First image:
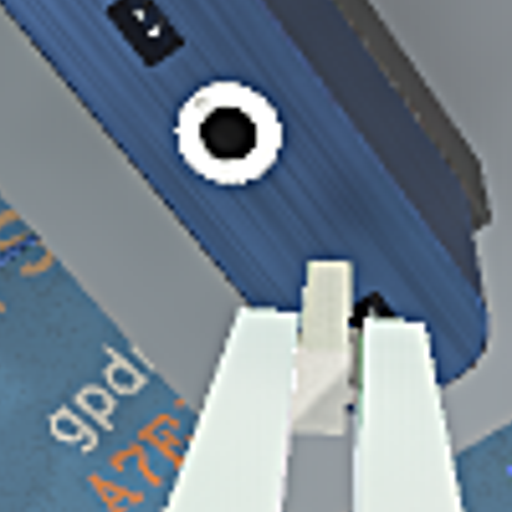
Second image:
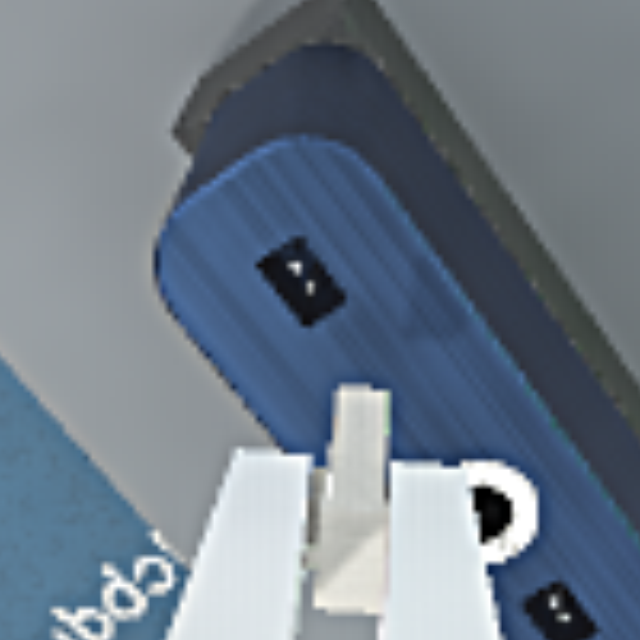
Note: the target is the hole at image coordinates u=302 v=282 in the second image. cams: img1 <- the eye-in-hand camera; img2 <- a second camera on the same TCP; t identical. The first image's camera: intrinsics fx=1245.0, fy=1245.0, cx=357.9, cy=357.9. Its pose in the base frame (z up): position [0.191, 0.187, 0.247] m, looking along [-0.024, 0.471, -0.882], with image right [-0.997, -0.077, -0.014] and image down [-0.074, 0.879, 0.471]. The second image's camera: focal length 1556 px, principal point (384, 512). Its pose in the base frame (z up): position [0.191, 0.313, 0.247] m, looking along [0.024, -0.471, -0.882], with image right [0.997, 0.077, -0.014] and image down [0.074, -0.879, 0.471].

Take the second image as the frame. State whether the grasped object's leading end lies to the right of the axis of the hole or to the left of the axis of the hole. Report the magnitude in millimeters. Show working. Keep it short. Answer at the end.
Leading end at (361, 425), hole at (302, 282)
Gap along the axis ≈ 11.3 mm
Pushed straight in, it lands at (364, 377)
Its miss has a component of 72.0 px to the right
Scale that way ≈ 10.04 px/mm
Offset = 72.0 / 10.04 = 7.2 mm
Final answer: right, 7.2 mm
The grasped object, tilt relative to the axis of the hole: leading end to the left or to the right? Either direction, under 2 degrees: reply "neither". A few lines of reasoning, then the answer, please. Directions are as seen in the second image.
Leading end at (361, 425)
20 mm back along its center line: (353, 530)
If it were straight, that would be at (354, 526)
The difference has a component of 1.0 px to the left
At about 11.97 px/mm, that's 1.0 / 11.97 = 0.1 mm
Its rear end leans asin(0.1 / 20) = 0° that way
Final answer: neither
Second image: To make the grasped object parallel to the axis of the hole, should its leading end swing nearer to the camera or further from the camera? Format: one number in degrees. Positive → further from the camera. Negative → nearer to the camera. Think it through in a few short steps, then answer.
If it were straight, the grasped object would be seen about 25° from end-on
It's seen about 26° from end-on
Its rear end leans 26 - 25 = 1° further from the camera, so its leading end points nearer to the camera
Final answer: 1
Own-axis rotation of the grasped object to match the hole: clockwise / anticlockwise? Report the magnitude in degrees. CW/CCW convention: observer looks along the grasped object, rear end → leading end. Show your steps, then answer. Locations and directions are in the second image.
Across its leading end, its midline runs from (334, 422) to (387, 427)
Matched to the hole, that would run from (339, 438) to (382, 411)
So it's rolled about 40° clockwise
Final answer: anticlockwise, 40 degrees
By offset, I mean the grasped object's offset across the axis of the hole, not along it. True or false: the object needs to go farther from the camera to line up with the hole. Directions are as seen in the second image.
False
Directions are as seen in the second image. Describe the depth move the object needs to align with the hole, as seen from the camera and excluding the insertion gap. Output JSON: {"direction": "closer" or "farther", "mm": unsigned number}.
{"direction": "closer", "mm": 9.3}
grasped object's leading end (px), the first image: (327, 291)
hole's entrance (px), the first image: (377, 324)
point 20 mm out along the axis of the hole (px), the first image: (377, 401)
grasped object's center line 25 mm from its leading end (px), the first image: (320, 392)
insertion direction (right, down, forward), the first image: [0.01, -0.47, 0.88]
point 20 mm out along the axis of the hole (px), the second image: (288, 361)
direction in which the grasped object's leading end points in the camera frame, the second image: [0.02, -0.49, 0.87]
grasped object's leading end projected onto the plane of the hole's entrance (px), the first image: (330, 253)
